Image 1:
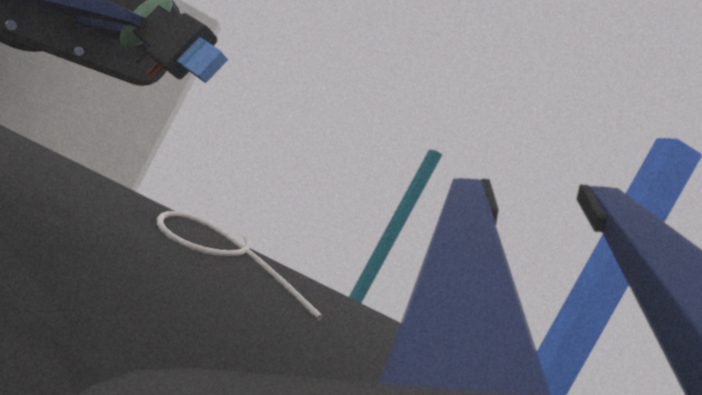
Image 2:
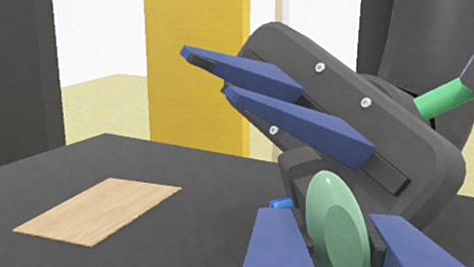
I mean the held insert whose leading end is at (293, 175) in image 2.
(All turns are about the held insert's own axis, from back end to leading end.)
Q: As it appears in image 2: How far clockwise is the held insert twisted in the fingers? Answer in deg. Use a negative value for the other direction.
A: -21

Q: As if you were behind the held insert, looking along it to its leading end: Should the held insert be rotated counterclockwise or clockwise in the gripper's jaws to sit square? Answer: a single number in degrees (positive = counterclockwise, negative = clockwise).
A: -21

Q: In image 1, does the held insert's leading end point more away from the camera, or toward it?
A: toward

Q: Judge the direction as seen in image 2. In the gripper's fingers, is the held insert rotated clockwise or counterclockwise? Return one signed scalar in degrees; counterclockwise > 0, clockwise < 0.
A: 21
